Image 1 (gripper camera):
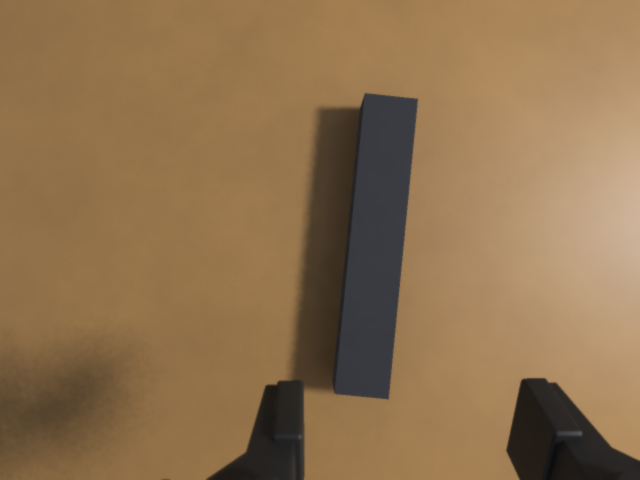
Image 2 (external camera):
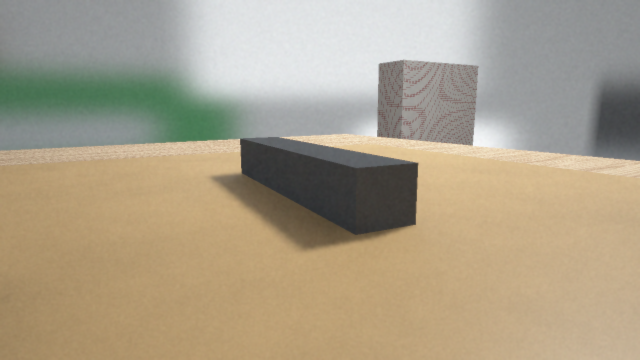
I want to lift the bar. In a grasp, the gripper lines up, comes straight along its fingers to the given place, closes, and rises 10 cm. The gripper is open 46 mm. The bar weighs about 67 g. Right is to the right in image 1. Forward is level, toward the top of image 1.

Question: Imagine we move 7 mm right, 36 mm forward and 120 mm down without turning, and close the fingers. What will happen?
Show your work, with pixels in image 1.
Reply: Open fingertips: [322, 253] and [420, 253]
Their height above the table: 15 mm
Way in: clear.
The fingers overlap it by 12 mm from their tips.
Width at the pads: 26 mm
Once gripped, the pads press on it head-on.
Weight: about 67 g
Center of mass: [373, 245]
The pads can hold that.
Answer: It's held firmly, and lifts cleanly.

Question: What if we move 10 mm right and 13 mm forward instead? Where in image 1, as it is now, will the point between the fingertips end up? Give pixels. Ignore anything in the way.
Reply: [454, 357]

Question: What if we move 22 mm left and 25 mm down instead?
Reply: [307, 386]

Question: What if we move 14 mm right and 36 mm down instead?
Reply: [430, 375]

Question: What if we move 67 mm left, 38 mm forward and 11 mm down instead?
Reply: [125, 243]
